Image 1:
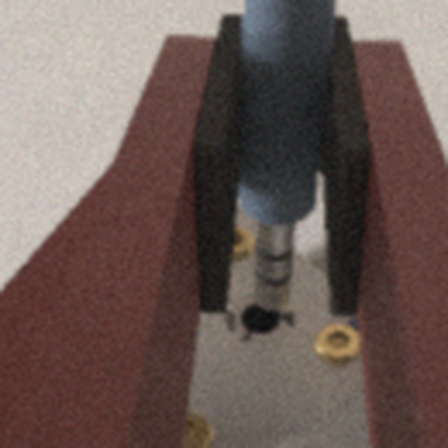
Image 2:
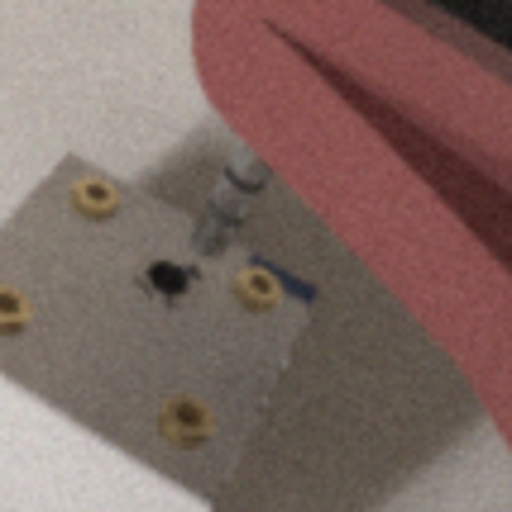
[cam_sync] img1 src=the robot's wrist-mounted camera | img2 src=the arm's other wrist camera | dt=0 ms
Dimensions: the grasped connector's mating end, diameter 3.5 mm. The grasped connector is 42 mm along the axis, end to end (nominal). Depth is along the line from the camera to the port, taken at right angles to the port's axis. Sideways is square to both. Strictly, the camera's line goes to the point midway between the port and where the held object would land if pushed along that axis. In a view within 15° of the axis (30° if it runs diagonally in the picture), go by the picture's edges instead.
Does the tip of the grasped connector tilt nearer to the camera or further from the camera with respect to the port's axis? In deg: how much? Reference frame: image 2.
2.0° nearer
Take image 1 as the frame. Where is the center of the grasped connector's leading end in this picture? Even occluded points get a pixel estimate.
[271, 300]
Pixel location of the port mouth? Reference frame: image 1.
[260, 318]
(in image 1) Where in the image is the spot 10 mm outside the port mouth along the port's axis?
[260, 255]
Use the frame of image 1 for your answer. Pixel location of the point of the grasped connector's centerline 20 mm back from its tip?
[281, 145]
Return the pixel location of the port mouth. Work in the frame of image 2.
[168, 278]
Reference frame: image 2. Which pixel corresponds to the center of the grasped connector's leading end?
[204, 248]
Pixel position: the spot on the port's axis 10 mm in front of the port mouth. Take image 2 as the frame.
[215, 193]
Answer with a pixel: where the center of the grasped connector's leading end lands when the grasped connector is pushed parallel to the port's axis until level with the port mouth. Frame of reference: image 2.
[183, 285]
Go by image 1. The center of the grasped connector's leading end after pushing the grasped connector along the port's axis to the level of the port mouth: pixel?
[271, 326]
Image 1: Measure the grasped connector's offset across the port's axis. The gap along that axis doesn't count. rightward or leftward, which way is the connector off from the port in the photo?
rightward
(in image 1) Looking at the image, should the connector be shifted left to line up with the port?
Yes
